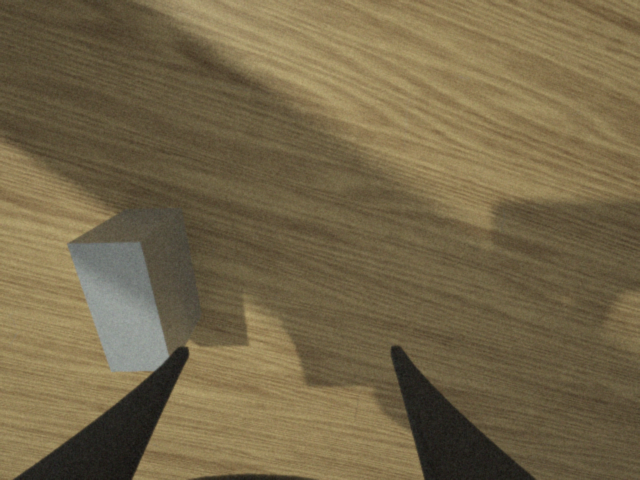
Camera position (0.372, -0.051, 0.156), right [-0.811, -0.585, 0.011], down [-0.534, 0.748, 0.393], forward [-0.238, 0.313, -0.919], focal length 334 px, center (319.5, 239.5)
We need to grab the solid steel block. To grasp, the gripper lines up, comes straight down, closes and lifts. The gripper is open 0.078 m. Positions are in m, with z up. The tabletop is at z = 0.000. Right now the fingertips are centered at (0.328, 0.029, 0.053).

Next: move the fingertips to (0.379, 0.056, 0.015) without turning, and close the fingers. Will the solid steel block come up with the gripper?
Yes

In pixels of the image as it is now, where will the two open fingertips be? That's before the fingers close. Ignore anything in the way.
(93, 282) and (256, 282)

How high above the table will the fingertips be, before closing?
0.015 m
